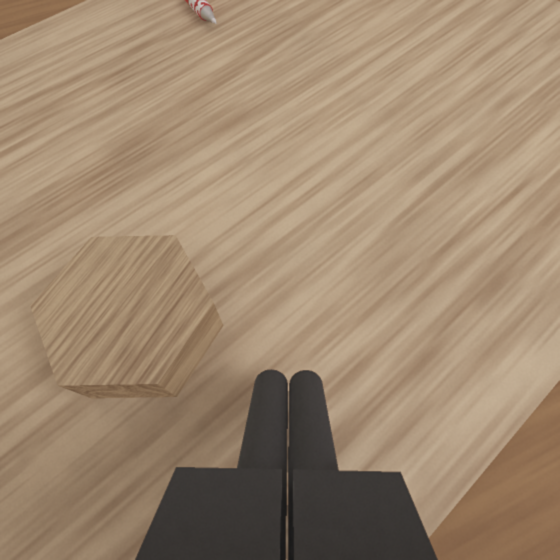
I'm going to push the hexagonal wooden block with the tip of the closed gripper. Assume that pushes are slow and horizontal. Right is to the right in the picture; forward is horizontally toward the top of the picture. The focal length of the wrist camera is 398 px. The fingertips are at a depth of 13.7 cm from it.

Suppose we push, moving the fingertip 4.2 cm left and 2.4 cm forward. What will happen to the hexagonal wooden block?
It slides along with almost no turn.
